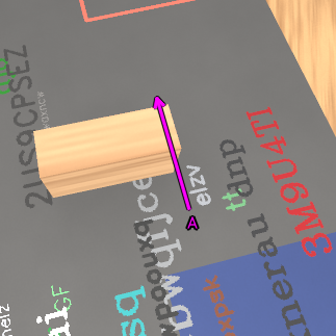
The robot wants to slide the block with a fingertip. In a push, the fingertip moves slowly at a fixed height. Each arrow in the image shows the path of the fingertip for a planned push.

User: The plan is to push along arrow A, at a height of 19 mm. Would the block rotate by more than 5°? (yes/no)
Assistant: yes
